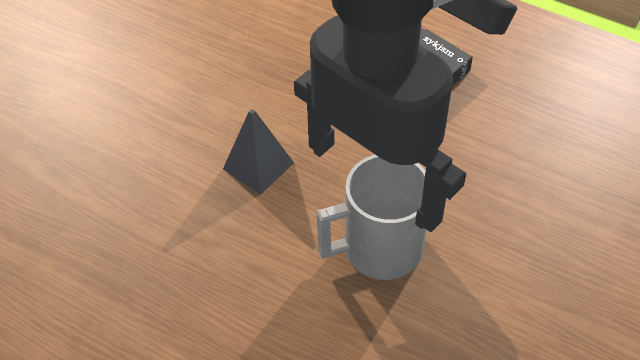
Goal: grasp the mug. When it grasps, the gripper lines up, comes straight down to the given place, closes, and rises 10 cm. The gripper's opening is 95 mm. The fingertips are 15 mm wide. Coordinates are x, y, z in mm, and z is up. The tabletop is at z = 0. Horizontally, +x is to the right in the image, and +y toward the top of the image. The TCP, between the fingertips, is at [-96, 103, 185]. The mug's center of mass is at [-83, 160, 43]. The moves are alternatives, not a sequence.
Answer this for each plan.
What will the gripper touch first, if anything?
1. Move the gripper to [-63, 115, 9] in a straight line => The mug
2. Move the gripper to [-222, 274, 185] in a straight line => Nothing
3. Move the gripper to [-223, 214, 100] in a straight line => Nothing
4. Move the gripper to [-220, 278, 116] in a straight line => Nothing
